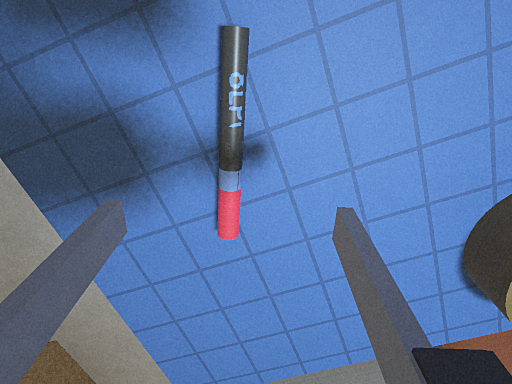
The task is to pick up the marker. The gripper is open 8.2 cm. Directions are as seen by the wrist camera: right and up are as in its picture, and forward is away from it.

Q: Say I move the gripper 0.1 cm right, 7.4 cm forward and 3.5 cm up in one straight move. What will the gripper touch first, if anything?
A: Nothing

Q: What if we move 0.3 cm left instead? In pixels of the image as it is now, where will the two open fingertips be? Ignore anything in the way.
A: (118, 215) and (327, 222)

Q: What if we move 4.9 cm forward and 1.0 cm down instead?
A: (163, 226) and (311, 231)

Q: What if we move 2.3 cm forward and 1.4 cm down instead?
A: (146, 240) and (321, 246)

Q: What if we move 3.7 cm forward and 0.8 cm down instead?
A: (156, 225) and (315, 230)

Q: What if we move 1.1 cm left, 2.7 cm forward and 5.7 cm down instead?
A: (127, 329) and (297, 334)

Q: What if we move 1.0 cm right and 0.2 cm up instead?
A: (151, 210) and (360, 217)

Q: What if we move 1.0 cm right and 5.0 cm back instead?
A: (75, 231) and (434, 243)

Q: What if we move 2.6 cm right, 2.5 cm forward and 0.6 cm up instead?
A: (202, 198) and (375, 203)
